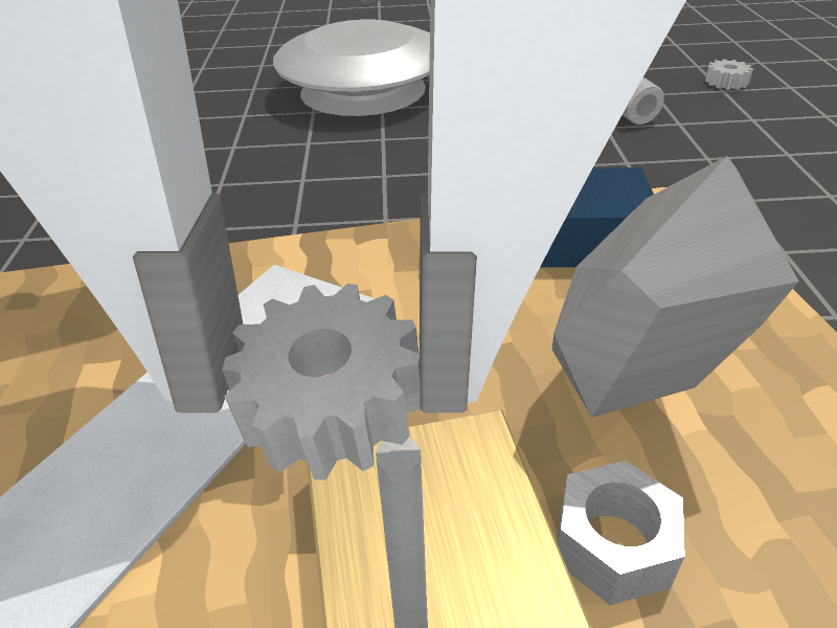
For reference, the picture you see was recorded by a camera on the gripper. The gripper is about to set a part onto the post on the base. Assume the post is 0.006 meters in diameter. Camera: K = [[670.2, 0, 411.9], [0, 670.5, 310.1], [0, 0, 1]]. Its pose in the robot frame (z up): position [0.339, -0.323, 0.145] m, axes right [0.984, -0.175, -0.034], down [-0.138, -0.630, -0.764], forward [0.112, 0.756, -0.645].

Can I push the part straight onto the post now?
Not yet. Tilt the part's top 3.0° right and 5.1° to the far side, pivoting on its leading end. Move the part 7.5 mm right. Then slide it straight on.
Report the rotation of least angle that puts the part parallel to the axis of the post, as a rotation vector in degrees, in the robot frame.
[-5, 3, 0]
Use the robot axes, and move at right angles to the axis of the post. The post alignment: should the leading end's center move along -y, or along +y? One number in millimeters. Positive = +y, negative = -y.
-0.1
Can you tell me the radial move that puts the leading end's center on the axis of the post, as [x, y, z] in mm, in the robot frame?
[7.5, -0.1, 0.0]
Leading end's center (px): (331, 396)
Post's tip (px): (398, 453)
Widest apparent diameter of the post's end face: 45 px
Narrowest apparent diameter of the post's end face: 36 px
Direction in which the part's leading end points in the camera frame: [0.07, 0.70, 0.71]
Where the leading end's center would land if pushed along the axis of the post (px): (342, 462)
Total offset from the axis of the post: 7.5 mm
